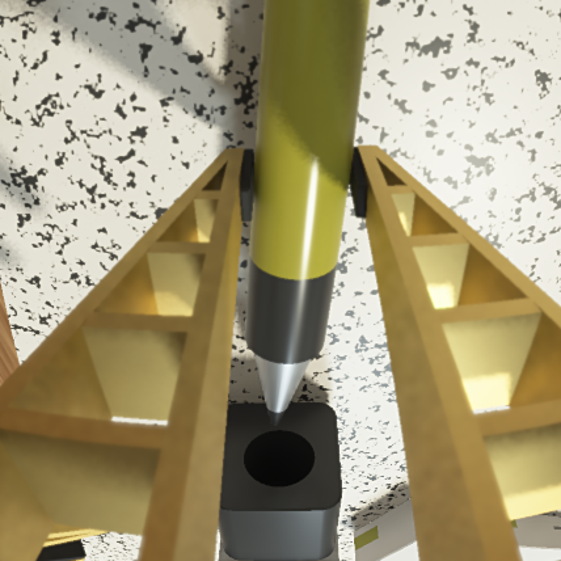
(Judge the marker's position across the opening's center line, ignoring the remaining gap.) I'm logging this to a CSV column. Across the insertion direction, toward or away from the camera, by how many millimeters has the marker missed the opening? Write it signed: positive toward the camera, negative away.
-1.2
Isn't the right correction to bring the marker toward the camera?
Yes
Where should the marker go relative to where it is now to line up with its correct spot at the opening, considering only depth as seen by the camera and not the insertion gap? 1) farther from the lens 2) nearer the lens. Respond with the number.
2
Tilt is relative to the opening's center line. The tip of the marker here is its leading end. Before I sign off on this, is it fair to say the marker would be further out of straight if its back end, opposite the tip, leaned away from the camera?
Yes
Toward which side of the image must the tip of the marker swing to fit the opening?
Right
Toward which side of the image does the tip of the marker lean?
Left
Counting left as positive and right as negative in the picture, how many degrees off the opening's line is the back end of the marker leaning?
-6°
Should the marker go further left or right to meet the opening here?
right
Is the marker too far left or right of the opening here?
left
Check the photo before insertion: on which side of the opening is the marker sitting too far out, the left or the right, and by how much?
The left, 0.9 mm
